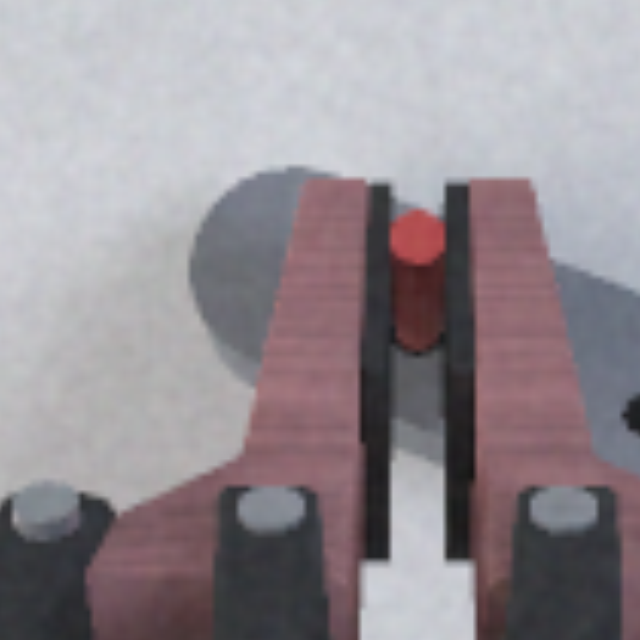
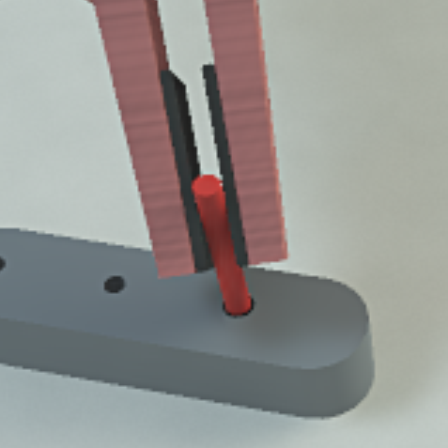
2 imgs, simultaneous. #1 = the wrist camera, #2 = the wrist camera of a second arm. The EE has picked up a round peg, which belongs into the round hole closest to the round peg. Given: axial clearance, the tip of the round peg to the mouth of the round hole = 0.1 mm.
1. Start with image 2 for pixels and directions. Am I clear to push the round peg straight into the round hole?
Yes. It's lined up and straight, so slide it straight in.
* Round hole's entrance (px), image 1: (418, 327)
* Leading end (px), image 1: (418, 326)
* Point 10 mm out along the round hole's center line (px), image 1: (418, 300)
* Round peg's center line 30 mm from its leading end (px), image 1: (418, 236)
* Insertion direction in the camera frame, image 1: [0.01, 0.36, 0.93]
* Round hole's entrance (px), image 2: (238, 305)
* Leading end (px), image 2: (238, 304)
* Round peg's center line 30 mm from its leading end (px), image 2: (206, 185)
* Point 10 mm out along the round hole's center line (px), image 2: (228, 268)
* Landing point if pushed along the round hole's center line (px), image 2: (238, 305)
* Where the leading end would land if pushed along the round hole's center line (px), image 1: (418, 327)
